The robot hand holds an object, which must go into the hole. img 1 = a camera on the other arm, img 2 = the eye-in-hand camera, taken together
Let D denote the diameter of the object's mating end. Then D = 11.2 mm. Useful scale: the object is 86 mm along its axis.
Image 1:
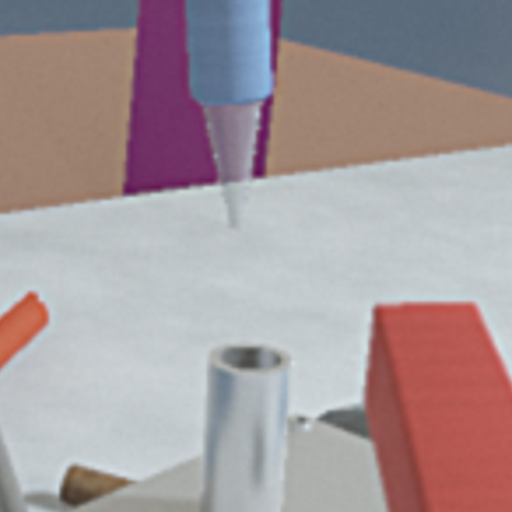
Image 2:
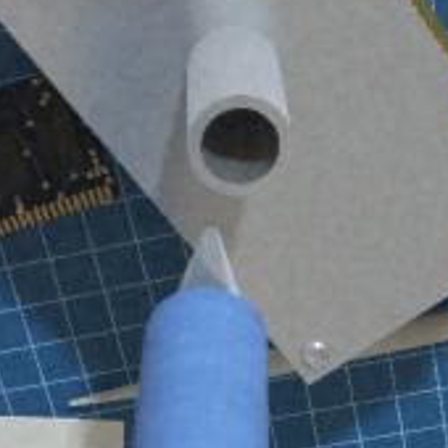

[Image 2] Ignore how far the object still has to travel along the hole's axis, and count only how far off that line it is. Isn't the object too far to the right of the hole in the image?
No
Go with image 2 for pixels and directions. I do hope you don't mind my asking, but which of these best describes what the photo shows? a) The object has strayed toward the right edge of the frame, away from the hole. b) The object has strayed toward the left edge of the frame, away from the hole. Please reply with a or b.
b
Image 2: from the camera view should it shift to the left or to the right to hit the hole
to the right
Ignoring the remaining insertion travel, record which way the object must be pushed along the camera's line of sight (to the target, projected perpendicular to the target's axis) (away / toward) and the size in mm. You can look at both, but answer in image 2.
Toward, 2.6 mm
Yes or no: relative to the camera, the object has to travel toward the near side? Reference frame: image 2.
Yes
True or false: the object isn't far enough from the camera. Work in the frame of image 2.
False
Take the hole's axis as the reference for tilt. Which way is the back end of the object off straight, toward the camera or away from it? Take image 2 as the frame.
Away from the camera, by 5°.
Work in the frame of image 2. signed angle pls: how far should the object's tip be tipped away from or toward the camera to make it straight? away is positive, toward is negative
+5°
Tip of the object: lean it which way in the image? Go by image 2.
Left
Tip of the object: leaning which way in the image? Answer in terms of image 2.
Right
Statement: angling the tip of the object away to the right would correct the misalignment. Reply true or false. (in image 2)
false
